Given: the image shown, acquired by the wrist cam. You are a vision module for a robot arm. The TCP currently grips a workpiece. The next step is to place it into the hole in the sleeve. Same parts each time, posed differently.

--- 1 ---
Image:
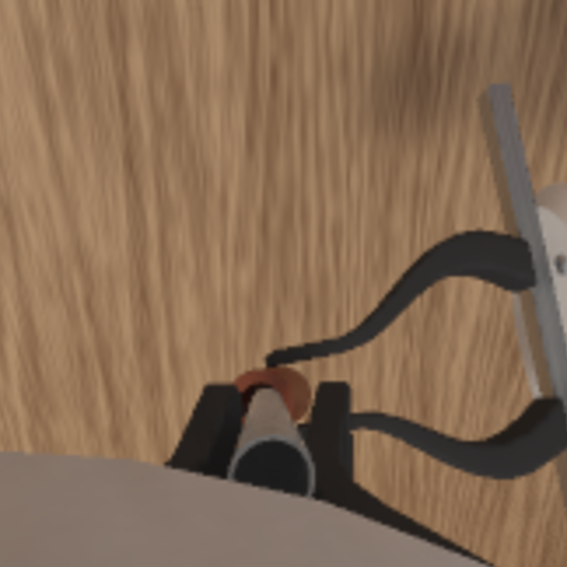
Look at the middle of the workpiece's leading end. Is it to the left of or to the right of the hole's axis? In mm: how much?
1.7 mm right

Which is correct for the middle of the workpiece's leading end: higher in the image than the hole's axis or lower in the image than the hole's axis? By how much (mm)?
0.0 mm

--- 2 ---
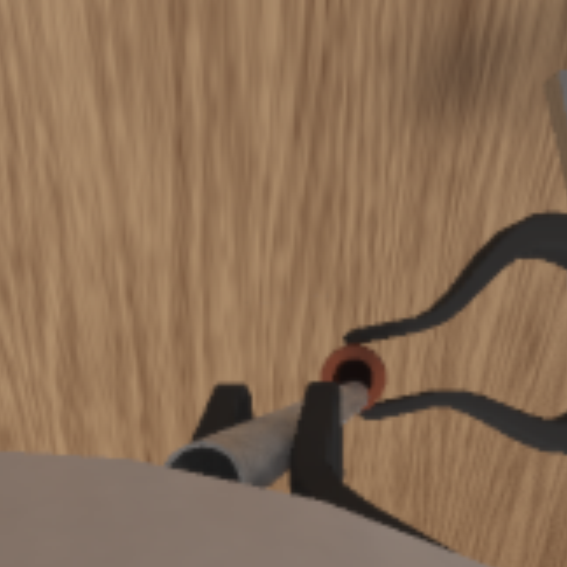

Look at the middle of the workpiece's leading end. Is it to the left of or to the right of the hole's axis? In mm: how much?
0.2 mm right

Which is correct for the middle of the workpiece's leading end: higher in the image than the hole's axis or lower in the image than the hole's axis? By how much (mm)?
3.8 mm lower

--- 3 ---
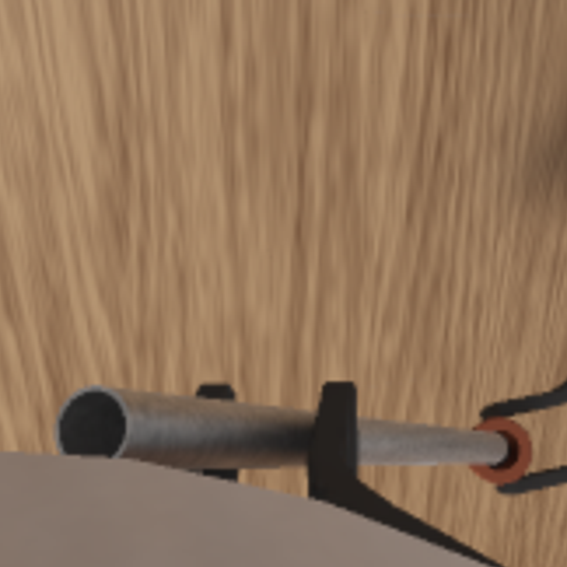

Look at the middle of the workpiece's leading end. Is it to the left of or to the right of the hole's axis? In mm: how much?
2.2 mm left

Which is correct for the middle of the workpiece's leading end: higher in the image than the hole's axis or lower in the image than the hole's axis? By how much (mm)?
0.5 mm higher

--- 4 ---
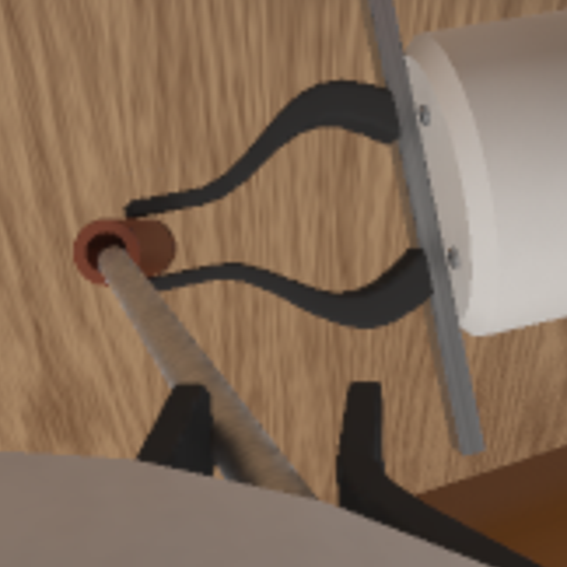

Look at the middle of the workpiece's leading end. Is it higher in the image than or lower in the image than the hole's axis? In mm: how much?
2.2 mm lower

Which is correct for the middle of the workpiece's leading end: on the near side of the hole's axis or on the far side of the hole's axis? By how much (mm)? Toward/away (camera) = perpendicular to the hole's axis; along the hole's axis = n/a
3.5 mm to the near side

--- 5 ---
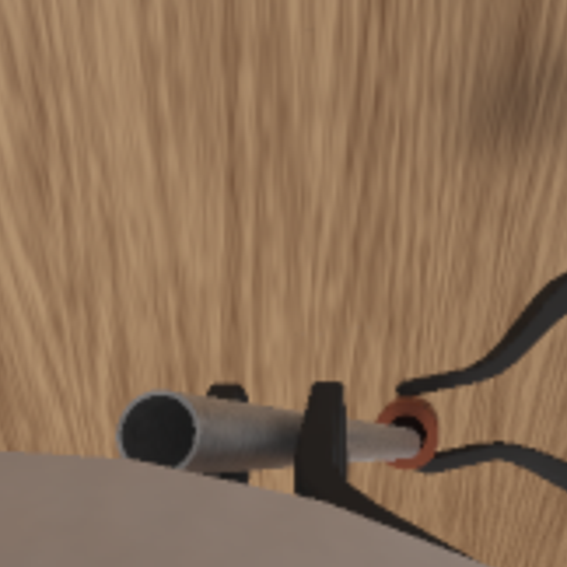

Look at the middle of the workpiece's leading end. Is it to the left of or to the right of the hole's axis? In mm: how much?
0.0 mm

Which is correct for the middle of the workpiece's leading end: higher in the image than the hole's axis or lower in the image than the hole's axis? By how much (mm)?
1.5 mm lower

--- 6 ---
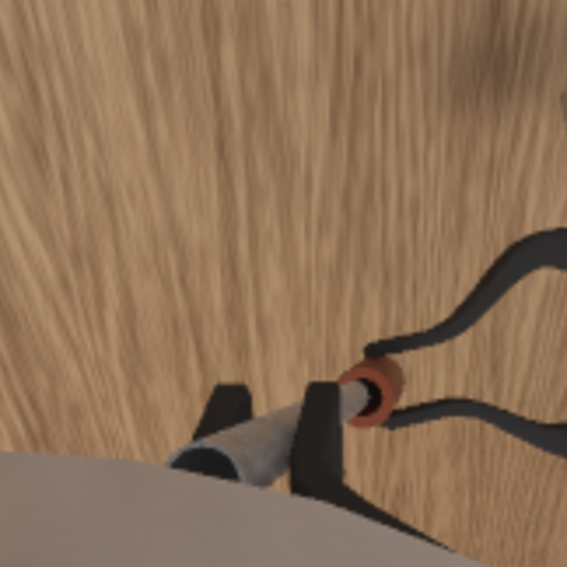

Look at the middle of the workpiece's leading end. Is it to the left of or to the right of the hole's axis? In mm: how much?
0.2 mm left

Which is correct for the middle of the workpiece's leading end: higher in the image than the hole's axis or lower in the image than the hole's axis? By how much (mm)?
2.2 mm higher

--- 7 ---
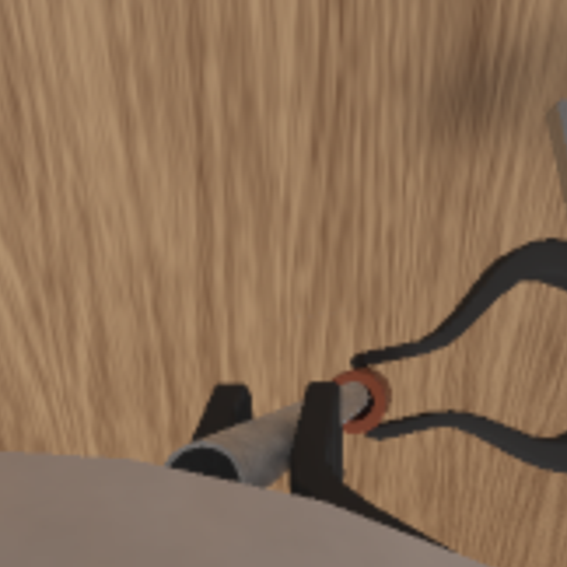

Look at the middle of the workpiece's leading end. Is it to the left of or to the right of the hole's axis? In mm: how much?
0.8 mm right

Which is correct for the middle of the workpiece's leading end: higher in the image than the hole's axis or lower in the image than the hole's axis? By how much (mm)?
1.8 mm higher

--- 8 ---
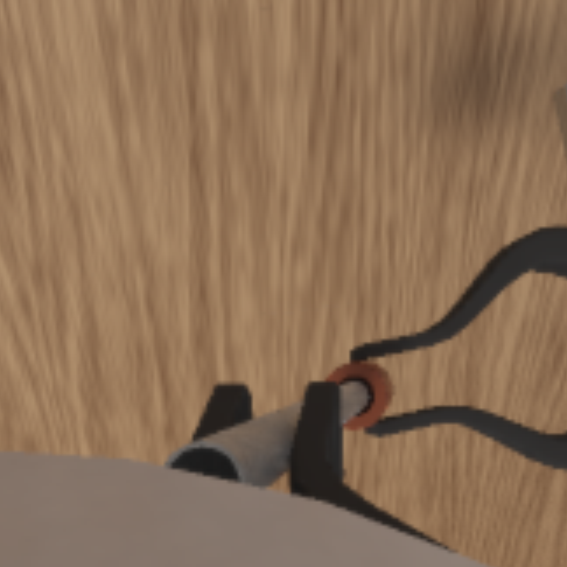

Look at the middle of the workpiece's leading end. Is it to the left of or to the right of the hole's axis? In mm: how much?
0.0 mm

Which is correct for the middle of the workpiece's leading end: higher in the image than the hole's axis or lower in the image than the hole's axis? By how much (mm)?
0.0 mm
